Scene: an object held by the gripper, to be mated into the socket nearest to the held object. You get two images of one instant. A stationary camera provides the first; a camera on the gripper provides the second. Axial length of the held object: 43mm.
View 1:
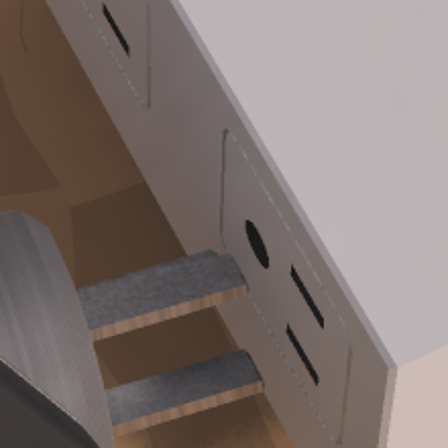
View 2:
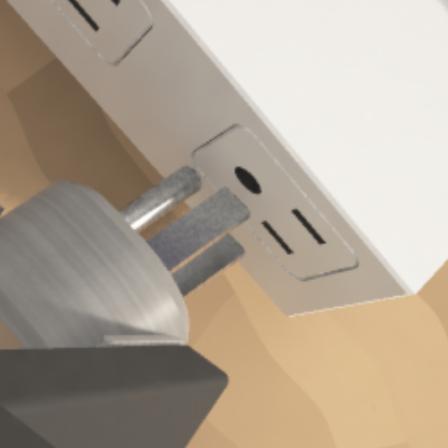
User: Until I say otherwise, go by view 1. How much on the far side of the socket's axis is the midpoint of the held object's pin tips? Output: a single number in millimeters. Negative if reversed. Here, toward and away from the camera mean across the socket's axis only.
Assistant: 11
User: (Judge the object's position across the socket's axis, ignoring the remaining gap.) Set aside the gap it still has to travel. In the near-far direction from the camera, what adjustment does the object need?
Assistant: Move it nearer the camera.
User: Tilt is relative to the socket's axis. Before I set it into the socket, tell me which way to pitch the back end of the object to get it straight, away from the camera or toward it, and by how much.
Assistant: Toward the camera by 4°
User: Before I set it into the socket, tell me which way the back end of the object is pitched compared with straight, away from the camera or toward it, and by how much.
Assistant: Away from the camera by 4°
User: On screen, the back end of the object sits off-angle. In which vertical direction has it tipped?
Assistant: Up
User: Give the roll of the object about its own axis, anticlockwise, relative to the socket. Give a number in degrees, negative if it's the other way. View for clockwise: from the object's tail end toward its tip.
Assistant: 27
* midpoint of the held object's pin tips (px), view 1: [235, 296]
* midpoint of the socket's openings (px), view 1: [282, 287]
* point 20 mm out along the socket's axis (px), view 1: [112, 363]
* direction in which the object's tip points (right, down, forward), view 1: [0.95, -0.23, 0.22]
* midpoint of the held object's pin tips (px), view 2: [217, 200]
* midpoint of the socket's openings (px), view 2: [271, 208]
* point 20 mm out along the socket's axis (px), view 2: [187, 292]
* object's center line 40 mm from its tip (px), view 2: [21, 337]
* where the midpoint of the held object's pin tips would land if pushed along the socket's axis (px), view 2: [226, 190]
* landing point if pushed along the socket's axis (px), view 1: [254, 287]
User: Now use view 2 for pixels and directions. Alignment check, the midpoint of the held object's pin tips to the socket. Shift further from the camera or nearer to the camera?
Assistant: nearer
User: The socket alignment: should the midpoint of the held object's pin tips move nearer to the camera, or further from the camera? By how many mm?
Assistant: nearer, 9 mm
